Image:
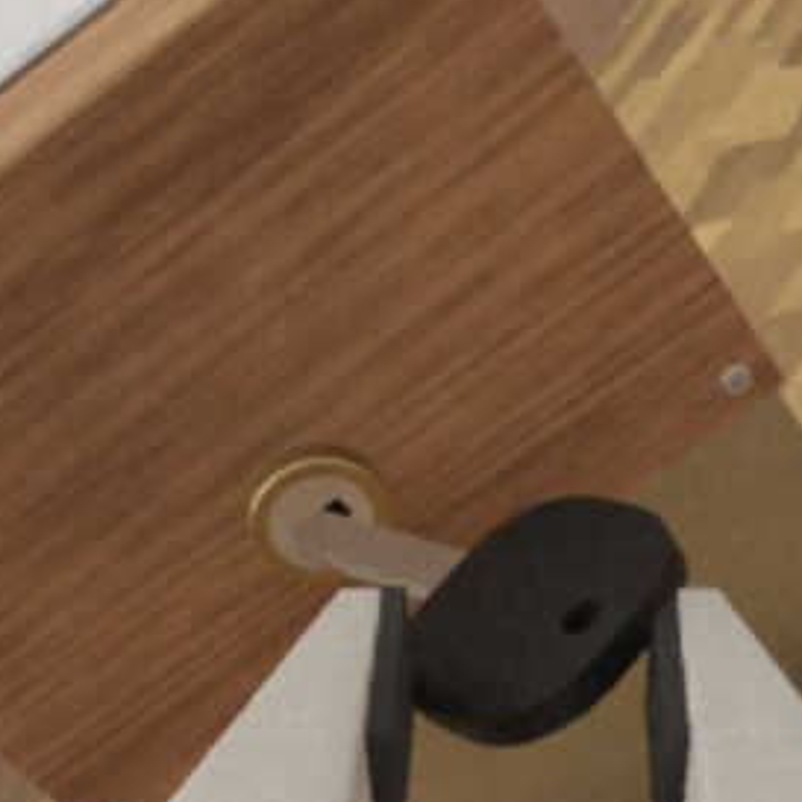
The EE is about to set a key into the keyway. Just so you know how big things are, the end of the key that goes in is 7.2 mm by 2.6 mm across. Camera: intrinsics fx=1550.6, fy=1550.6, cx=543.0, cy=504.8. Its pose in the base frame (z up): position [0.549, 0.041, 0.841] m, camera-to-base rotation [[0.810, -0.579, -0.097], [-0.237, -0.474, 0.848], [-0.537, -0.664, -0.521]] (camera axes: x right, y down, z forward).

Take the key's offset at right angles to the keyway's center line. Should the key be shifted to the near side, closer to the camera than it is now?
No
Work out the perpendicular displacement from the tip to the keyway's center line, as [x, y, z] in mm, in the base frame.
[0.3, 0.0, -6.5]
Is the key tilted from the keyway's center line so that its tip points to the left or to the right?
left
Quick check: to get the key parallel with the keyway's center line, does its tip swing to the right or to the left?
right
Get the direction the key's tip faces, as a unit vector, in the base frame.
[-0.48, 0.88, 0.00]
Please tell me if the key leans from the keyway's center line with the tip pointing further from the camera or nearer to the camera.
further
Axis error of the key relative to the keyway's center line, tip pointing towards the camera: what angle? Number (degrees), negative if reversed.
-13.9
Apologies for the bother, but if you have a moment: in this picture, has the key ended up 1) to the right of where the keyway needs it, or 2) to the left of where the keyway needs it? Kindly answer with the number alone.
2
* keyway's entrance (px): (321, 523)
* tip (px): (296, 535)
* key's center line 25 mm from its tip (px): (409, 572)
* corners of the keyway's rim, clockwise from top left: (288, 532), (338, 496), (353, 513), (304, 548)
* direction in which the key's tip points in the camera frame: [-0.60, -0.14, 0.79]
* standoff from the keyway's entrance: 0.0115 m
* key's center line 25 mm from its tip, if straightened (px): (320, 654)
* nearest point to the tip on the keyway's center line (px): (332, 569)
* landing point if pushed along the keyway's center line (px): (286, 489)
